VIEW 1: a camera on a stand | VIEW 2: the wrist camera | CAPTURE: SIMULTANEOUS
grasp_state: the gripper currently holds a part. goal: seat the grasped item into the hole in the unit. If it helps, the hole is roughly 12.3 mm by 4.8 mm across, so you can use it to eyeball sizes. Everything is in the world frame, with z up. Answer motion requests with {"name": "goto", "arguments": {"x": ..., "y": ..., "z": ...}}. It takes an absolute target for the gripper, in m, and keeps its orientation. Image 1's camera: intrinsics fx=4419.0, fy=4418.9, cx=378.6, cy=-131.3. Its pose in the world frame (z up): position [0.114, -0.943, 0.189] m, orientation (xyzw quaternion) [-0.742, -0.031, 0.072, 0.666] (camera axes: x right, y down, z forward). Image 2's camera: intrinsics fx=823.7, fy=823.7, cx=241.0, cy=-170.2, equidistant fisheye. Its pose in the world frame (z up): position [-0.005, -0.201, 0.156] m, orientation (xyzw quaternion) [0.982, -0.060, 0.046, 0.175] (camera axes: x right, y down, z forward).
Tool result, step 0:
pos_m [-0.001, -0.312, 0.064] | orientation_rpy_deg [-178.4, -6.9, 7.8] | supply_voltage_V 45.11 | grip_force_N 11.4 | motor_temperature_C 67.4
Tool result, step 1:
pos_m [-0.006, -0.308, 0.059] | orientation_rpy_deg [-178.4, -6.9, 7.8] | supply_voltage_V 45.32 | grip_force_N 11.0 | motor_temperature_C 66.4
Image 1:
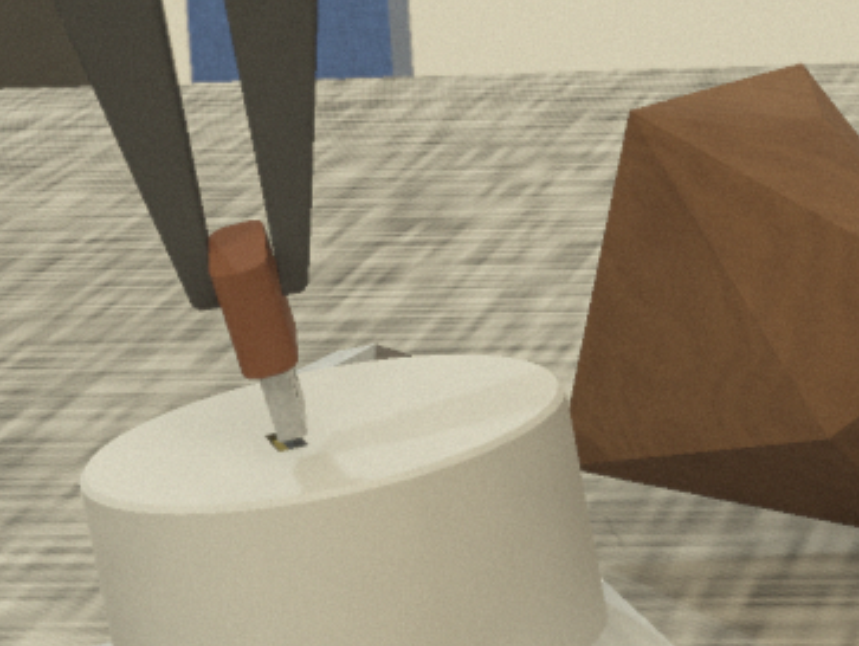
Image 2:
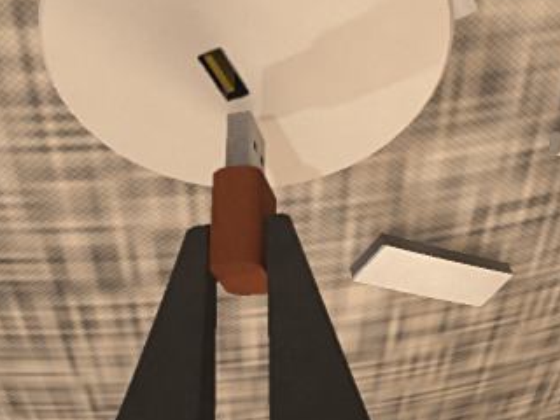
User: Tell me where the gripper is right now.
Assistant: [-0.006, -0.308, 0.059]
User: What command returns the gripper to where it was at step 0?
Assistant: {"name": "goto", "arguments": {"x": -0.001, "y": -0.312, "z": 0.064}}
